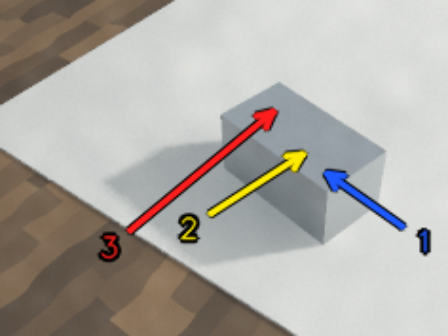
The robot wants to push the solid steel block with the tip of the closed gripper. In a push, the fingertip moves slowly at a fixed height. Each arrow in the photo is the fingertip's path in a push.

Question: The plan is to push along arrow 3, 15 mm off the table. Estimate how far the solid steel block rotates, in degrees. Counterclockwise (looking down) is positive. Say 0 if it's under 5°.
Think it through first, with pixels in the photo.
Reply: The push goes from [130, 230] to [272, 112].
In the photo, it goes mostly right.
The center of mass is at [300, 160]. Projected to the push's height, it's at [300, 151].
The push's line passes above the center of mass.
Pushing right, above the center of mass, turns it clockwise.
Answer: -49
